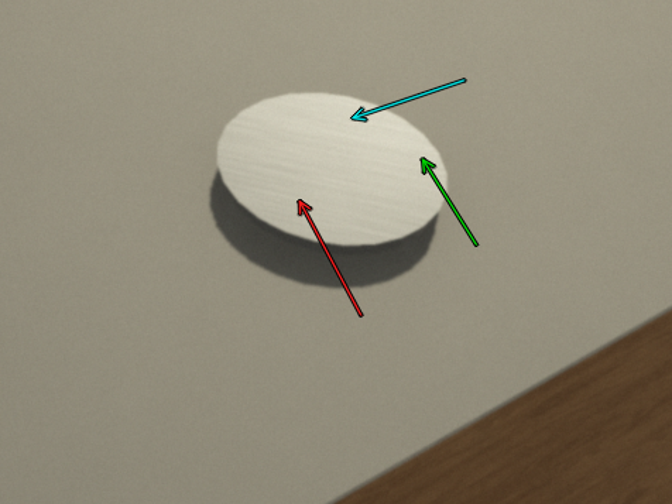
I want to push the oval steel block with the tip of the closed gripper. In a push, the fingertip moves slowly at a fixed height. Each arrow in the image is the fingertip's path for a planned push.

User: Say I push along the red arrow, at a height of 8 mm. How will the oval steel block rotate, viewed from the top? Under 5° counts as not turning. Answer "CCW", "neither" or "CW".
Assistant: CW
